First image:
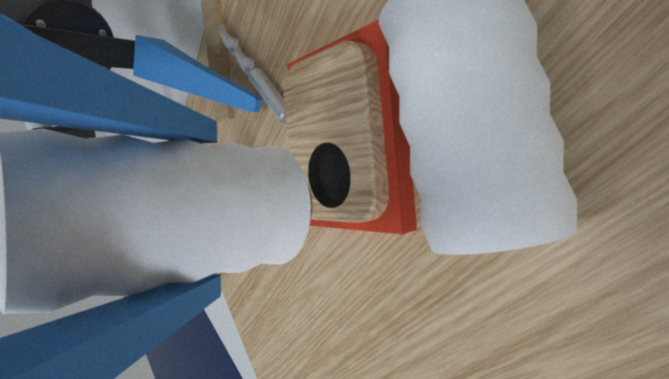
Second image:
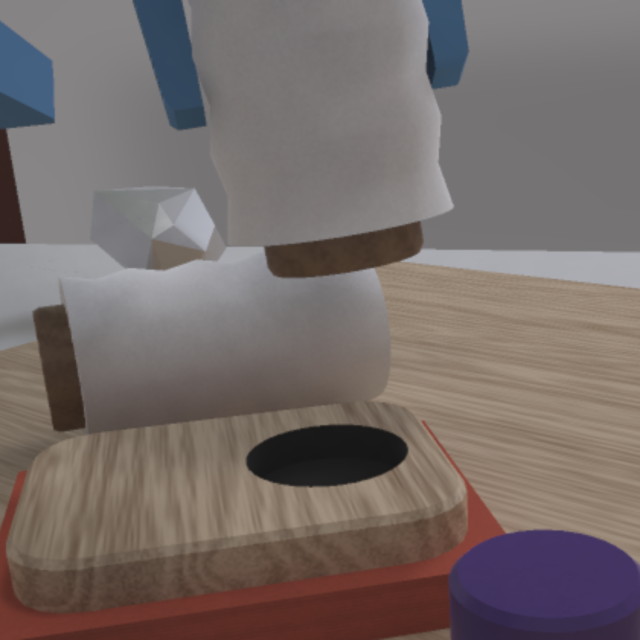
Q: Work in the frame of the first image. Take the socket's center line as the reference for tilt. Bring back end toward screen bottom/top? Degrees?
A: Toward screen bottom, 4.6°

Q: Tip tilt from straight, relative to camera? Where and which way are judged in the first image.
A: 4.8° away from the camera.

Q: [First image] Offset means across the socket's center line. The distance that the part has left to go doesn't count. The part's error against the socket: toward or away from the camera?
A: Toward

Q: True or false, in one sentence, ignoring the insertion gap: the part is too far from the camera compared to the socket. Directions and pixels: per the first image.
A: False, it is not too far from the camera.

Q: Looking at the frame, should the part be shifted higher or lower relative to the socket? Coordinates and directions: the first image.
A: Higher

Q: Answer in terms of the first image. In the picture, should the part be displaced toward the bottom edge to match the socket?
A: No

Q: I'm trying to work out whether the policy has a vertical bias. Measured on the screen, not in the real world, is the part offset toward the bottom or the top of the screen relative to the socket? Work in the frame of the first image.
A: Bottom
